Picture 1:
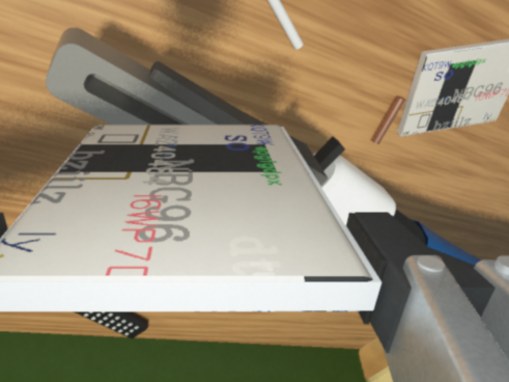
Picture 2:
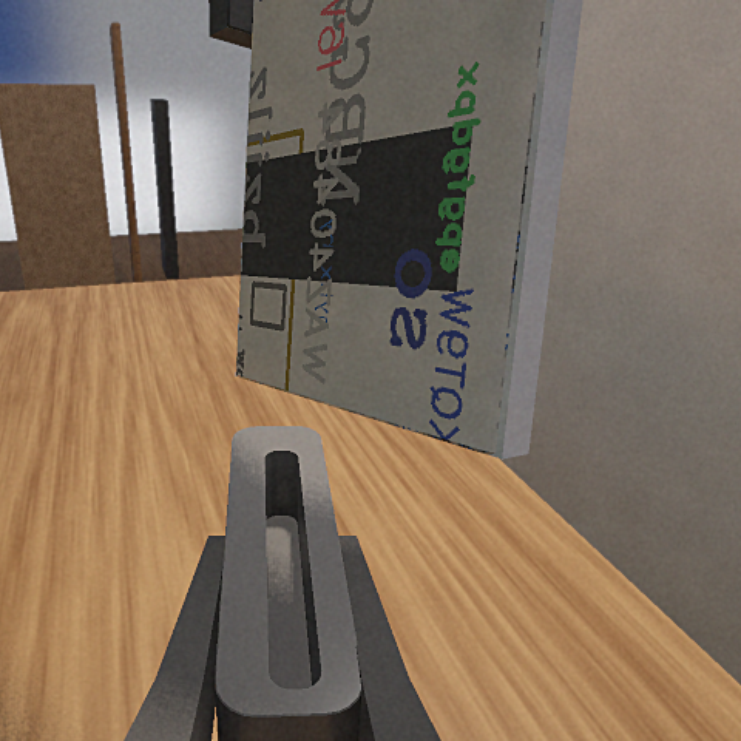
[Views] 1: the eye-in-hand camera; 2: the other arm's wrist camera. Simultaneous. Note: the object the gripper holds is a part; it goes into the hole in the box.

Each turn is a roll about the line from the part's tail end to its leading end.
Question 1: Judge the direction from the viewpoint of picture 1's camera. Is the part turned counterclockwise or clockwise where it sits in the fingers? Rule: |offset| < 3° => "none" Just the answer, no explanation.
none
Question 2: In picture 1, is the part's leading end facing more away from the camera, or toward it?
Away
